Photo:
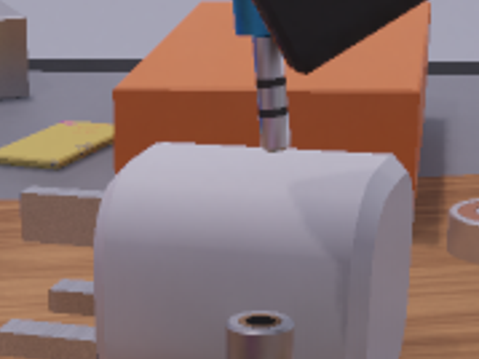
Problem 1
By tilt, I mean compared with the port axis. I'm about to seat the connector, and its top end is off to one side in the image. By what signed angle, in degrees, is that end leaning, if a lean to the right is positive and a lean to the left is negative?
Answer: -6°
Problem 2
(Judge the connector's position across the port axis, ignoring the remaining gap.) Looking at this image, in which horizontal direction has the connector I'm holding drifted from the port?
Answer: To the right.
